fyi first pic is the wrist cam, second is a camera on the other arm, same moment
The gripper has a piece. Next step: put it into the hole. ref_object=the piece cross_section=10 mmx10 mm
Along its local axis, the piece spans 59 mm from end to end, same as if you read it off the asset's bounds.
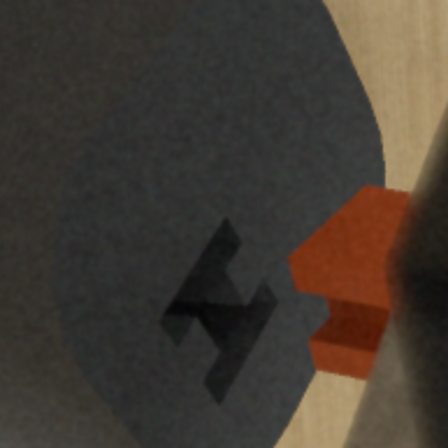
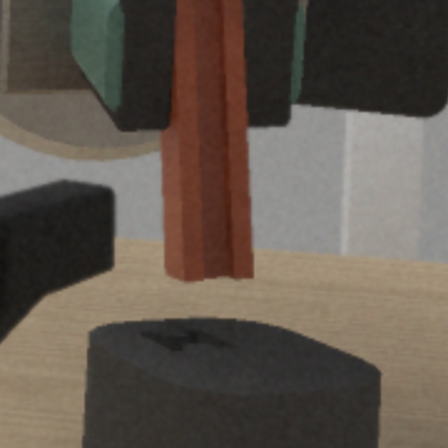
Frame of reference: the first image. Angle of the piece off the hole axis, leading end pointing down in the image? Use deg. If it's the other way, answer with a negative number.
-6
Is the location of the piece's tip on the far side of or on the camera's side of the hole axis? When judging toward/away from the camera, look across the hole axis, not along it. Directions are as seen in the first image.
far side
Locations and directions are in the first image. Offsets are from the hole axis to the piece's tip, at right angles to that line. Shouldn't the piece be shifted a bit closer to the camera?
Yes
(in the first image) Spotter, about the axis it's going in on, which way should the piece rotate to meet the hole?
Counterclockwise
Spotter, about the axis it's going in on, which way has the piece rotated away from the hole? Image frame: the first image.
Clockwise
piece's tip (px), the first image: (341, 276)
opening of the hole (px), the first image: (222, 311)
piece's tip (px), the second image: (208, 276)
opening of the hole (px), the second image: (185, 339)
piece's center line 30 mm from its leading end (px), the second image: (200, 62)
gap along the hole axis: 9.4 mm
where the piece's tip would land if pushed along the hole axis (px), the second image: (205, 344)
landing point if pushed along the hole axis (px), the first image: (232, 269)
